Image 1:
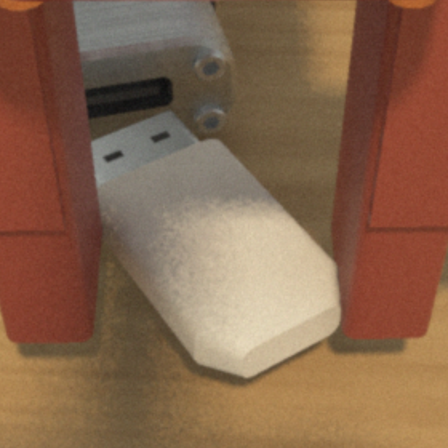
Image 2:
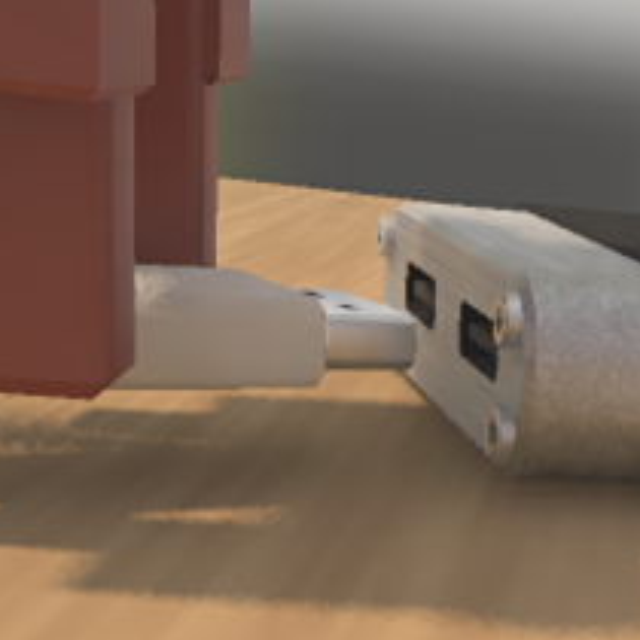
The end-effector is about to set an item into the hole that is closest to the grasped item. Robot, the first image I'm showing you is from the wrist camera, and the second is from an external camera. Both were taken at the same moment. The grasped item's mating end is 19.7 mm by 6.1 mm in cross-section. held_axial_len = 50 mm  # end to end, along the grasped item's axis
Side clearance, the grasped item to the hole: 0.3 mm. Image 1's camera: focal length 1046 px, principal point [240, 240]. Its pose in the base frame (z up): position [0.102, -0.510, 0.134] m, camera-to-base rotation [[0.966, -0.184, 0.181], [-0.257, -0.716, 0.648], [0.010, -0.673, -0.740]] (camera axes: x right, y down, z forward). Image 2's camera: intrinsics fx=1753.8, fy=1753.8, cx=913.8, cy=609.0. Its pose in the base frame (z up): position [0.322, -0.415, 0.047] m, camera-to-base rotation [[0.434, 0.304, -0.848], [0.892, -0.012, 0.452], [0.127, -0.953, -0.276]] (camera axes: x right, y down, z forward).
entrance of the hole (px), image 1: [116, 99]
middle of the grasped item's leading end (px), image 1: [122, 142]
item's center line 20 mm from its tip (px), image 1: [184, 214]
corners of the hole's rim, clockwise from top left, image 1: [55, 93], [172, 75], [173, 105], [60, 123]
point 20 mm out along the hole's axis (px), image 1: [138, 177]
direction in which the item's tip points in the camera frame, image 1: [-0.54, -0.62, 0.57]
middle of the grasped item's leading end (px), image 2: [373, 328]
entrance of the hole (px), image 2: [477, 340]
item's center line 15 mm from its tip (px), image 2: [243, 326]
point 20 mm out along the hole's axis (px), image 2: [296, 329]
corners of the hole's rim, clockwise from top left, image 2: [460, 297], [500, 325], [496, 386], [457, 353]
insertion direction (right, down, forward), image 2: [0.89, -0.01, 0.45]
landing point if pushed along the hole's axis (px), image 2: [476, 334]
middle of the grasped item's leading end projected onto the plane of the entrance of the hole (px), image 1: [110, 98]
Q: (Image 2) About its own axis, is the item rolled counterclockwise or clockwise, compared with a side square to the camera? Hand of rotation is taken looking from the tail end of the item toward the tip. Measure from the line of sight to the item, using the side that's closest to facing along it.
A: clockwise
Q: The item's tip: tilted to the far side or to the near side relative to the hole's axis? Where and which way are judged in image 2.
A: far side
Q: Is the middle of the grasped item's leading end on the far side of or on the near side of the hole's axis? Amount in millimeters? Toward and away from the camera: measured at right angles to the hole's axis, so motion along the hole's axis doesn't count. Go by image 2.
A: far side, 0.8 mm
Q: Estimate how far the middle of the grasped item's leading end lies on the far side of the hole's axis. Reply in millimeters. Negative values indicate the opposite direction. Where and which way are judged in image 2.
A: 0.8
